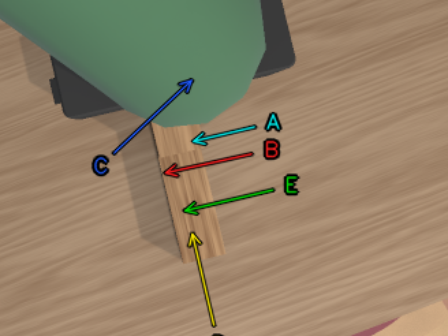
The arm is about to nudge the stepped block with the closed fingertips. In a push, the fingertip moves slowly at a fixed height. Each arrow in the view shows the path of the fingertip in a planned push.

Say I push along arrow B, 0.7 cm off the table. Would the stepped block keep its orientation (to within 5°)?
No.
